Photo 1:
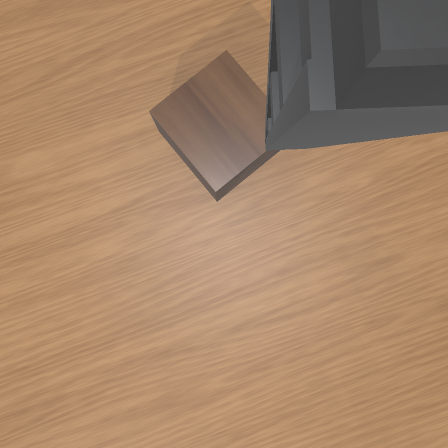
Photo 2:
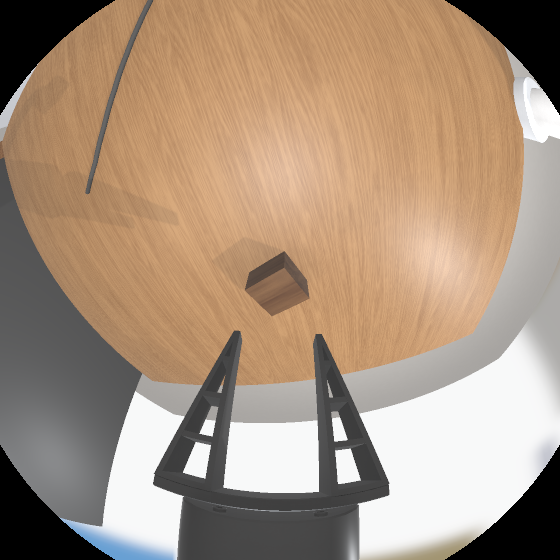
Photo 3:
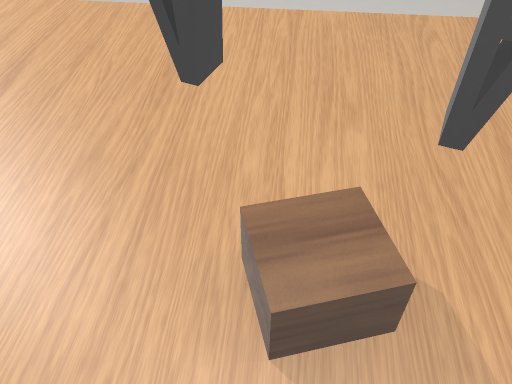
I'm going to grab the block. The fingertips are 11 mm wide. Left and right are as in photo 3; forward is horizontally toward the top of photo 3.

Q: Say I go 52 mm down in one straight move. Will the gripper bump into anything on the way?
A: No.
